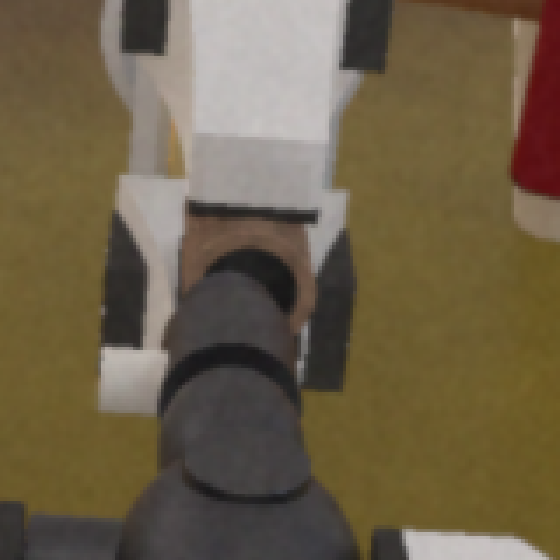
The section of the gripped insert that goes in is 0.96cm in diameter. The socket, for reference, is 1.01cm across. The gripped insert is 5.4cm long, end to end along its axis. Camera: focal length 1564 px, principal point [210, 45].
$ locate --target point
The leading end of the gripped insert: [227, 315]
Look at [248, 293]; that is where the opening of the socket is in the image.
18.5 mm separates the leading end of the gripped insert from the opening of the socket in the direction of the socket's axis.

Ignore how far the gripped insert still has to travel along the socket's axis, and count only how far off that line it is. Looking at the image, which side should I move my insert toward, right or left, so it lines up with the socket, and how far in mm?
Right, 2.3 mm

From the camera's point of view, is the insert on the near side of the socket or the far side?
The near side.

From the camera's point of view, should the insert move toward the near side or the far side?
Toward the far side.

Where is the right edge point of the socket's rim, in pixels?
[295, 291]

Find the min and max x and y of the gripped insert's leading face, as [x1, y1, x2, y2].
[179, 272, 274, 359]

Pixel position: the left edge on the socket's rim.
[202, 295]

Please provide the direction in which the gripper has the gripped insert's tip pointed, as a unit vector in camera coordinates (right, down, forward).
[0.00, -0.27, 0.96]

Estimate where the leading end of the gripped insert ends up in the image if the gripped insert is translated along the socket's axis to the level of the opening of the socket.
[224, 240]

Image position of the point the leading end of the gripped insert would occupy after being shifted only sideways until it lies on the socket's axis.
[254, 374]

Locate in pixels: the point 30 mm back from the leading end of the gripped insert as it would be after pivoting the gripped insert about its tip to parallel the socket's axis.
[232, 485]
